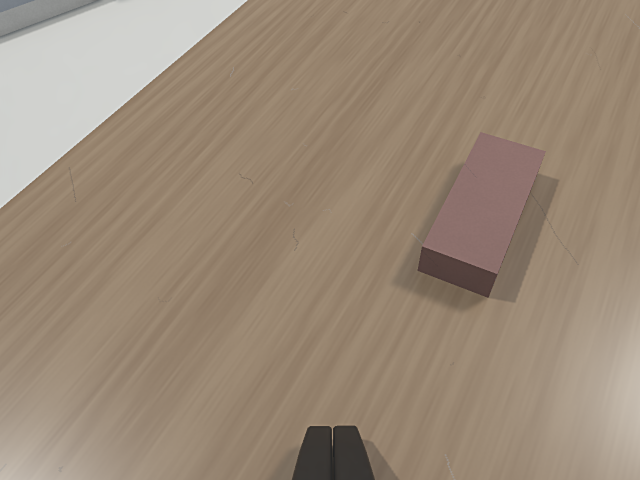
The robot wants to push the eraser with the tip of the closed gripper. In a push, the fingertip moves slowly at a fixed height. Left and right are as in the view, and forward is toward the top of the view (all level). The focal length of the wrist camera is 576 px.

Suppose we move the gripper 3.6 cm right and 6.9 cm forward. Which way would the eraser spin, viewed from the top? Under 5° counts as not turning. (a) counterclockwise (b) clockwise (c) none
b

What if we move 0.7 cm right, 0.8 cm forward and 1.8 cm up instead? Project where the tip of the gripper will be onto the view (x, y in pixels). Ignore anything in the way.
(360, 374)
